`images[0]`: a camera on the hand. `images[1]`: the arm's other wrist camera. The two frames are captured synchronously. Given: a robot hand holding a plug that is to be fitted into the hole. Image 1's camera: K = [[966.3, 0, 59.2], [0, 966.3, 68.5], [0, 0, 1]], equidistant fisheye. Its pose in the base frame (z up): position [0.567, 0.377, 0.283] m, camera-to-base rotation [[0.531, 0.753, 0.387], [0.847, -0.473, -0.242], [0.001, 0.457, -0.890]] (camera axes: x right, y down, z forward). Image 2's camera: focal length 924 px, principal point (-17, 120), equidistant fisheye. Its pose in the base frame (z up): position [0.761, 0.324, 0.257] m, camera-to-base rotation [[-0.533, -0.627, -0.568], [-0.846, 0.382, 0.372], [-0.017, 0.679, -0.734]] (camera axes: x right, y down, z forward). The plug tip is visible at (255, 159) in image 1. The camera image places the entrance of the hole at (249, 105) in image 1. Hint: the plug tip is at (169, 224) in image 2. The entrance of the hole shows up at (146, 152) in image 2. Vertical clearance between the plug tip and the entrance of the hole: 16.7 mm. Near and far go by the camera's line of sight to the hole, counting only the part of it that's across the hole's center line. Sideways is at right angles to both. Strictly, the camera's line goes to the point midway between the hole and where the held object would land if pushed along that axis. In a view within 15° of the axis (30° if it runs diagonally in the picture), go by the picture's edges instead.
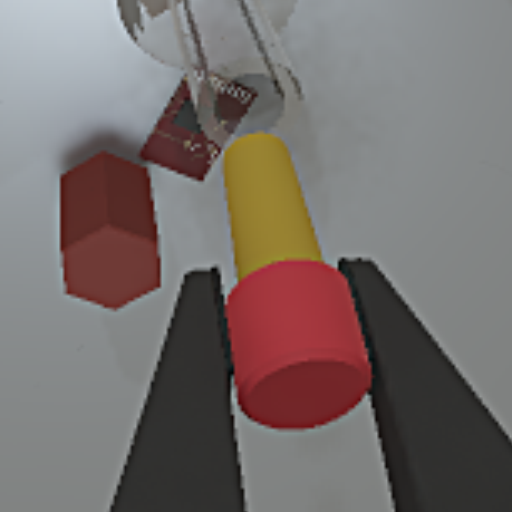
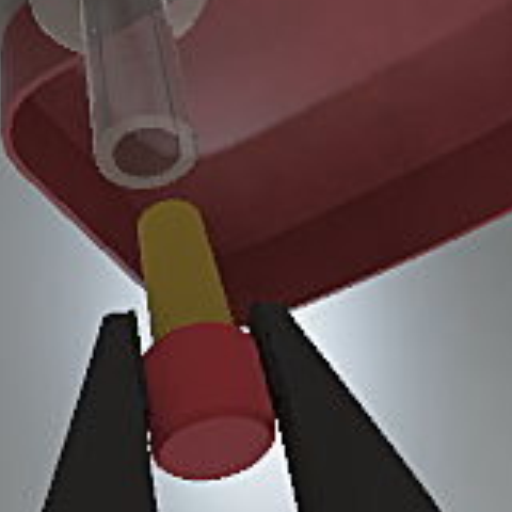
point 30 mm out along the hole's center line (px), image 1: (284, 208)
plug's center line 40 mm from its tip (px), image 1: (300, 366)
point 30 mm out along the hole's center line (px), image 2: (166, 290)
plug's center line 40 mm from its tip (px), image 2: (210, 422)
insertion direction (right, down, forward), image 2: [0.02, -0.68, 0.73]
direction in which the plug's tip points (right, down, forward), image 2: [0.01, -0.57, 0.82]
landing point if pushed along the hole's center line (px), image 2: (157, 152)
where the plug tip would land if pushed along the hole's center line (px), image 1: (238, 106)
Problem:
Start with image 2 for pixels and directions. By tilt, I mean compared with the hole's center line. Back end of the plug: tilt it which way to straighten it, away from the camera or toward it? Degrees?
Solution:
Away from the camera, 7°
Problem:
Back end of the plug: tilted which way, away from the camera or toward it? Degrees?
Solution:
Toward the camera, 7°
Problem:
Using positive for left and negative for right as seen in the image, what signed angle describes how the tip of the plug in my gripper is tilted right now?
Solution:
2°
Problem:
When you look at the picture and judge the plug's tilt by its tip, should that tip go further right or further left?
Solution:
The tip should go further right.
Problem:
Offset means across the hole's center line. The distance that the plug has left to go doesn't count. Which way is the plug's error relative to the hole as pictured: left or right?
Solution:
Right
